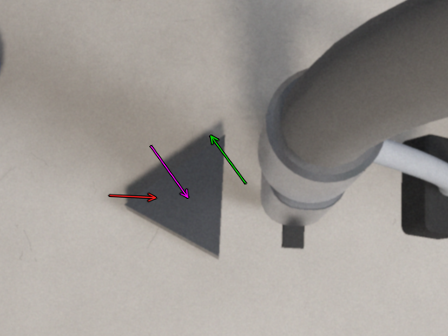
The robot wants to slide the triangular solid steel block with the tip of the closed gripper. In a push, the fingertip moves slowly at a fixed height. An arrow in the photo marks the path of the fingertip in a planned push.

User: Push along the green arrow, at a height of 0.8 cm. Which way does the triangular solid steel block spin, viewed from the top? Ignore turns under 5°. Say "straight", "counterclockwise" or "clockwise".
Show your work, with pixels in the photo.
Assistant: The push goes from (245, 183) to (211, 136).
In the photo, it goes mostly up.
The center of mass is at (189, 200).
The push's line passes right of the center of mass.
Pushing up, right of the center of mass, turns it counterclockwise.
Answer: counterclockwise
